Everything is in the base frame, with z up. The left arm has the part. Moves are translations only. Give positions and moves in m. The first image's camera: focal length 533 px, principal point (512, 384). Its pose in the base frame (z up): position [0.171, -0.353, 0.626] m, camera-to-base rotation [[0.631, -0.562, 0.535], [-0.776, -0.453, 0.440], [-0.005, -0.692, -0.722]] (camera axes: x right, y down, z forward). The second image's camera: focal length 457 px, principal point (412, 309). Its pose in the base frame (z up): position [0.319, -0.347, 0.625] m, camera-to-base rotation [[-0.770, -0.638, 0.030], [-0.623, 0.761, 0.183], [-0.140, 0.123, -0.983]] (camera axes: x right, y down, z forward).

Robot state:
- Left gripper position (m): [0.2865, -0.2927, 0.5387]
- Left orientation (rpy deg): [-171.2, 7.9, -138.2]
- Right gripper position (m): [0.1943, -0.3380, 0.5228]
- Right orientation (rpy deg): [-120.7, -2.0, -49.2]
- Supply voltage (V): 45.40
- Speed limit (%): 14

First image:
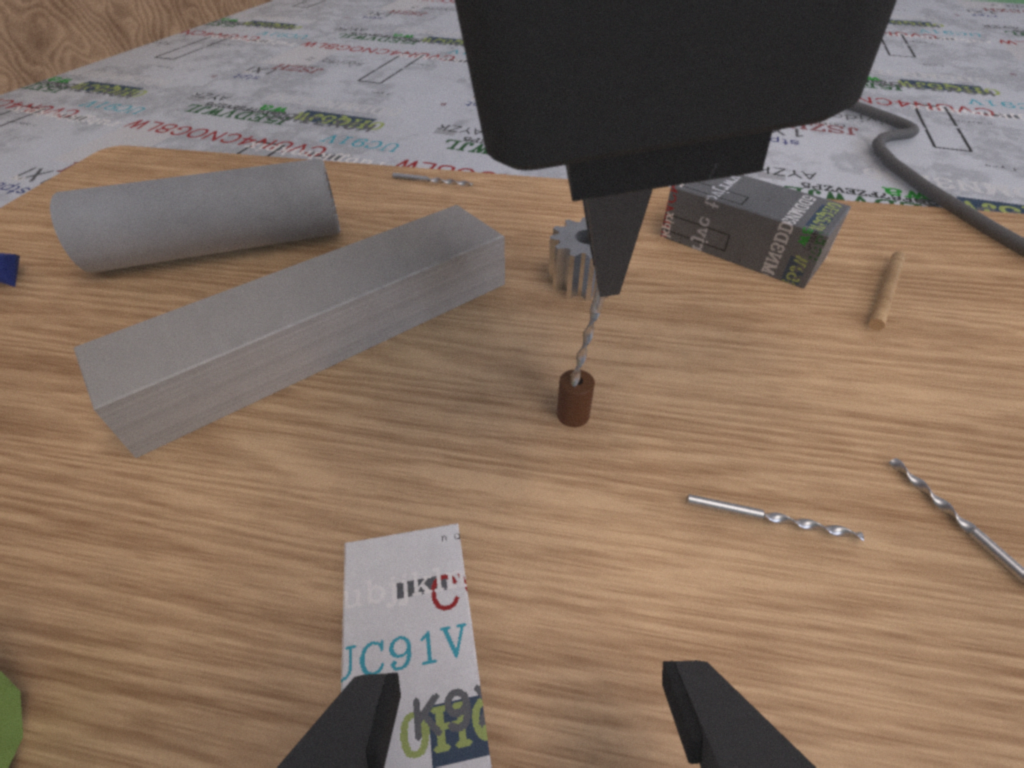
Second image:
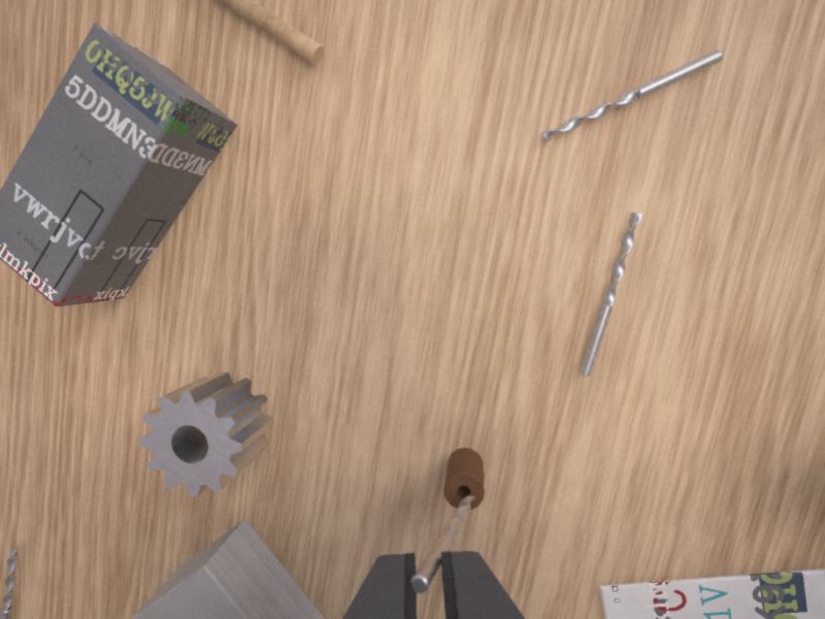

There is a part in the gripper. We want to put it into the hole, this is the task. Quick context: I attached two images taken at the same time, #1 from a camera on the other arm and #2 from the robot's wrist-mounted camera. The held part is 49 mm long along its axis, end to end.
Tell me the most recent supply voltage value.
45.40 V
